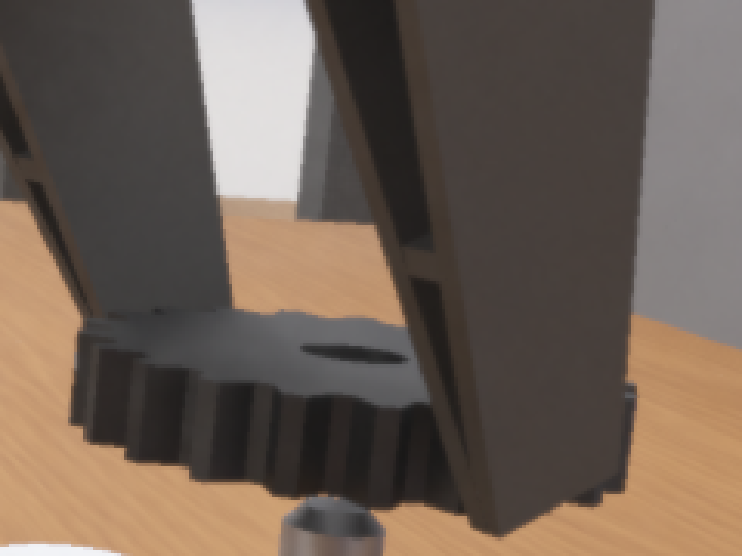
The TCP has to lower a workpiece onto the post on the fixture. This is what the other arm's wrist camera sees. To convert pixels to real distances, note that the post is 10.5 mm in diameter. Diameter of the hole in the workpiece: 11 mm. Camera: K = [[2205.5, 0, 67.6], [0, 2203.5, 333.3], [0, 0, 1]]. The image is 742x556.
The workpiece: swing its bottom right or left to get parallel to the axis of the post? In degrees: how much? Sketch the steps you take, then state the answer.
Bottom at (343, 445)
10 mm back along its center line: (355, 347)
If it were straight, that would be at (355, 347)
The difference has a component of 0.0 px right
At about 10.16 px/mm, that's 0.0 / 10.16 = 0.0 mm
Its top leans asin(0.0 / 10) = 0° that way
So: 0°
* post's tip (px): (336, 505)
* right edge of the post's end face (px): (368, 509)
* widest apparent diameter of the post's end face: 64 px
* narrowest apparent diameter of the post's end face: 14 px
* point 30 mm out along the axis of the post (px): (370, 209)
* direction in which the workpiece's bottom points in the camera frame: [-0.09, 0.98, 0.16]
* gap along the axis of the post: 6.1 mm
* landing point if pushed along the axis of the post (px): (336, 505)
